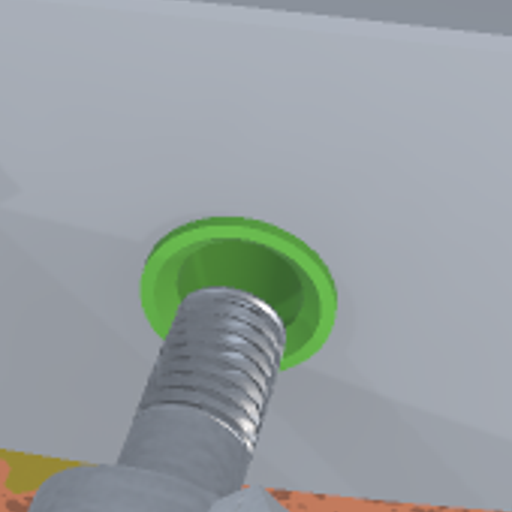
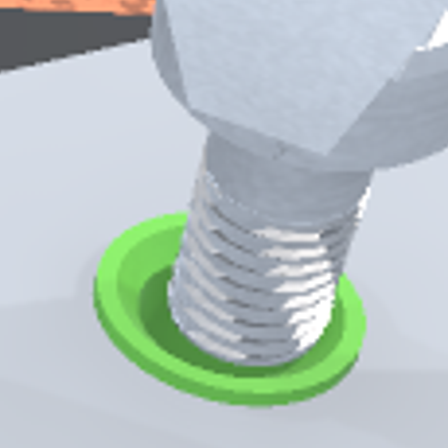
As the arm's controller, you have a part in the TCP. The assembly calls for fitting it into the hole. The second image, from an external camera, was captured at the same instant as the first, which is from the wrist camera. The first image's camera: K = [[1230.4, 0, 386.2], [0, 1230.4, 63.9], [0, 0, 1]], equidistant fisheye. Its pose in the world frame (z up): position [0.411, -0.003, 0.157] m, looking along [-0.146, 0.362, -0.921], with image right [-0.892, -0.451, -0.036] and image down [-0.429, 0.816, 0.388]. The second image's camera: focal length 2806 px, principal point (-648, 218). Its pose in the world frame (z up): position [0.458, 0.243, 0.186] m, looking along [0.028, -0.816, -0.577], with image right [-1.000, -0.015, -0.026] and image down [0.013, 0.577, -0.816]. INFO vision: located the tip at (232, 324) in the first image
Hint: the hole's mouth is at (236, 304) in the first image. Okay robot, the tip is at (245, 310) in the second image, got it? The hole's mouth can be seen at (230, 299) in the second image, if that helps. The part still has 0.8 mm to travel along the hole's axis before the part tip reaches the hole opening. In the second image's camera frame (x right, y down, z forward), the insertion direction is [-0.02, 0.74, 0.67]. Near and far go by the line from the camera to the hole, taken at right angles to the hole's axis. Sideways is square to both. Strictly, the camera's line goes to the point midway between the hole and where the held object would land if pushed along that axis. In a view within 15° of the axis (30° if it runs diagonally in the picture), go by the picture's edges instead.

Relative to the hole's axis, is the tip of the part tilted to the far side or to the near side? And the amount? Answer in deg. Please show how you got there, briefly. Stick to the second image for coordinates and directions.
If it were straight, the part would be seen about 49° from end-on
It's seen about 42° from end-on
Its rear end leans 49 - 42 = 7° to the near side, so its tip points to the far side
Final answer: 7 deg to the far side
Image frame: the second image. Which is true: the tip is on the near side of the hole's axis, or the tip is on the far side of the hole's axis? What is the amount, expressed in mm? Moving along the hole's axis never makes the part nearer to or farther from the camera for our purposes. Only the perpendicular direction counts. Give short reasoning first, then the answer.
The second image: tip at (245, 310), hole at (230, 299)
The first image: tip at (232, 324), hole at (236, 304)
Let g be the gap along the axis, d the offset away from the second image's camera, and s the offset to the right in the second image
s ≈ 1.3 mm
In the second image it looks -0.5 mm out along the axis: 0.76 g + 0.65 d = -0.5
In the first image it looks 2.2 mm out along the axis: 0.67 g - 0.6 d + 0.44 s = 2.2
Solving: g = 0.9 mm, d = -1.8 mm
Final answer: 1.8 mm to the near side
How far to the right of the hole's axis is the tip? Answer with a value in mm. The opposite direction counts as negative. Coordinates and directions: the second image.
1.3
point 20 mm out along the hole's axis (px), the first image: (205, 448)
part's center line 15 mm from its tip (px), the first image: (193, 435)
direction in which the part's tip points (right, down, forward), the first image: [0.16, -0.55, 0.82]
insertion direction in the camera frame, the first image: [0.05, -0.50, 0.87]
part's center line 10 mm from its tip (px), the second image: (270, 223)
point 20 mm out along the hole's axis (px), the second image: (292, 99)
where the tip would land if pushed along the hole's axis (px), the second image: (242, 318)
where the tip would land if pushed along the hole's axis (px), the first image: (233, 319)
